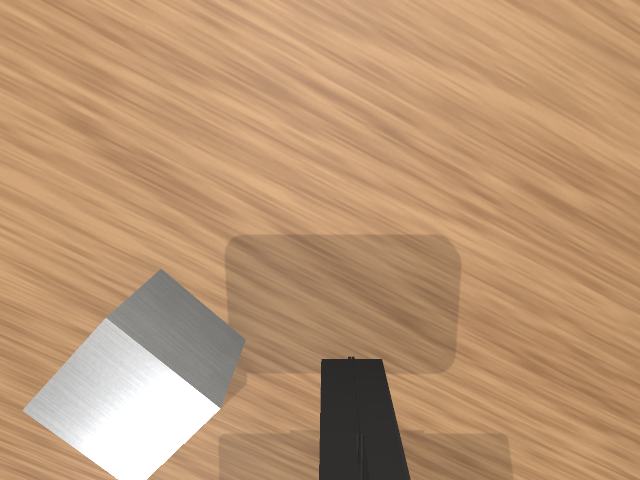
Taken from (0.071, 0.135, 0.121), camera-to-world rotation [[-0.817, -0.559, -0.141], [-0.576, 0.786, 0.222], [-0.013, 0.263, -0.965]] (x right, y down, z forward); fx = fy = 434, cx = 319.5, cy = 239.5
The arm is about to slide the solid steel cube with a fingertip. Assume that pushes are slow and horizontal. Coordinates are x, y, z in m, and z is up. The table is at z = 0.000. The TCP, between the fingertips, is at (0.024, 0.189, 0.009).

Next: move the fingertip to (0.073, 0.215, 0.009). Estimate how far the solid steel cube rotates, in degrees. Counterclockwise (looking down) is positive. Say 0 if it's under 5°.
17

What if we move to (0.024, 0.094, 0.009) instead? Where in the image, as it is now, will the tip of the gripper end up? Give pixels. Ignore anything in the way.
(584, 93)

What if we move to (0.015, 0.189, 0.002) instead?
(373, 376)

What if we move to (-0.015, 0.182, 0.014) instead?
(473, 439)

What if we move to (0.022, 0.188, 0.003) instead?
(356, 364)
